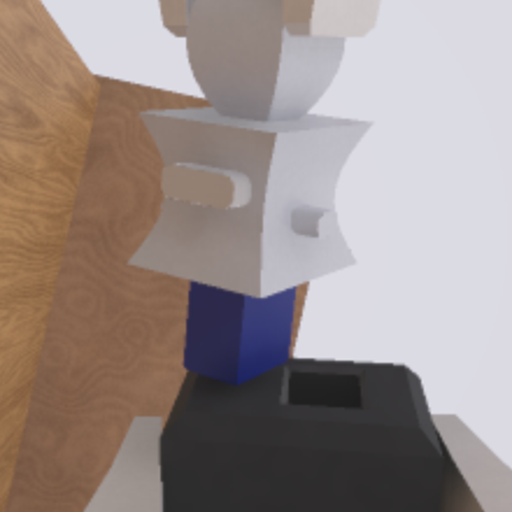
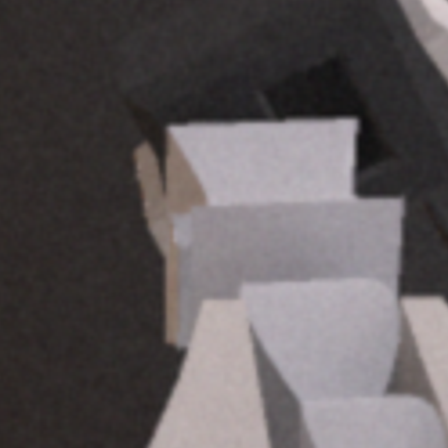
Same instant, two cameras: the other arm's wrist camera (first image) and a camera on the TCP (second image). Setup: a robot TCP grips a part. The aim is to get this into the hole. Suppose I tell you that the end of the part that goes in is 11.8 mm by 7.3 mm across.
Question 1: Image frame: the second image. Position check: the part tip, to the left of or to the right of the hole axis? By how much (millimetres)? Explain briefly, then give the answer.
Tip at x=237, y=178, hole at x=327, y=127
Gap along the axis ≈ 1.7 mm
Pushed straight in, it lands at x=235, y=171
Its miss has a component of 100.2 px left
Scale that way ≈ 9.86 px/mm
Offset = 100.2 / 9.86 = 10.2 mm
Answer: left, 10.2 mm
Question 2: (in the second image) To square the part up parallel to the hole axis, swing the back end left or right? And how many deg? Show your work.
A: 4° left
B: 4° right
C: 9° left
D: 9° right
Tip at x=237, y=178
30 mm back along its center line: x=295, y=328
If it were straight, that would be at x=271, y=330
The difference has a component of 23.3 px right
At about 12.08 px/mm, that's 23.3 / 12.08 = 1.9 mm
Its back end leans asin(1.9 / 30) = 4° that way, so its tip points left
Answer: A
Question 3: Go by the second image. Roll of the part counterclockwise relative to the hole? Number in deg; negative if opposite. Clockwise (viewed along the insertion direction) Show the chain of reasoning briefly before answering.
Across its tip, its midline runs from x=203, y=179 to x=271, y=176
Matched to the hole, that would run from x=206, y=194 to x=268, y=162
So it's rolled about 27° clockwise
Answer: -27
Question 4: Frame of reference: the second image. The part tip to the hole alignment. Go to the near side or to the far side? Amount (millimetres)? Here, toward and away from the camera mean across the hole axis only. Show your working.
The second image: tip at x=237, y=178, hole at x=327, y=127
The first image: tip at x=236, y=365, hole at x=324, y=385
Let g be the gap along the axis, d the offset away from the second image's camera, and s the offset to the right in the second image
s ≈ -10.2 mm
In the second image it looks 1.6 mm out along the axis: 0.42 g + 0.91 d + 0.07 s = 1.6
In the first image it looks 1.6 mm out along the axis: 0.95 g - 0.32 d - 0.05 s = 1.6
Solving: g = 1.7 mm, d = 1.7 mm
Answer: near side, 1.7 mm
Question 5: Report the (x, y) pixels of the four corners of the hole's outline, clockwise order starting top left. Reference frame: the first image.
x=290, y=366, x=359, y=370, x=363, y=406, x=286, y=401
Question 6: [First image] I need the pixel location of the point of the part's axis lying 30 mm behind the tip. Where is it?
x=260, y=110
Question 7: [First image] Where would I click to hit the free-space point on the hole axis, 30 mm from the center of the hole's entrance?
x=337, y=127
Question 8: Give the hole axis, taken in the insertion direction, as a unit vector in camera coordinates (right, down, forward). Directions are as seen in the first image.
[-0.02, 0.98, 0.18]
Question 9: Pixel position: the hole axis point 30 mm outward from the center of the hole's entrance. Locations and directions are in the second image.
x=381, y=268
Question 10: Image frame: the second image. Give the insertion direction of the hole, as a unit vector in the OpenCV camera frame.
[-0.04, -0.32, 0.95]
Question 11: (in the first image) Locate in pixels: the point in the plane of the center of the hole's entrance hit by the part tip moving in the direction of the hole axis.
x=236, y=379
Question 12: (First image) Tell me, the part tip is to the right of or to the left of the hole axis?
left
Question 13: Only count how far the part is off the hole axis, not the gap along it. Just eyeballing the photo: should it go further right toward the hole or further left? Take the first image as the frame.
It should go further right.
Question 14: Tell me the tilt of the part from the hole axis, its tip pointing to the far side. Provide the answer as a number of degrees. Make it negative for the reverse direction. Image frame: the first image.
2
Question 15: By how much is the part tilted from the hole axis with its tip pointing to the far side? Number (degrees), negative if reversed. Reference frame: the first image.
2
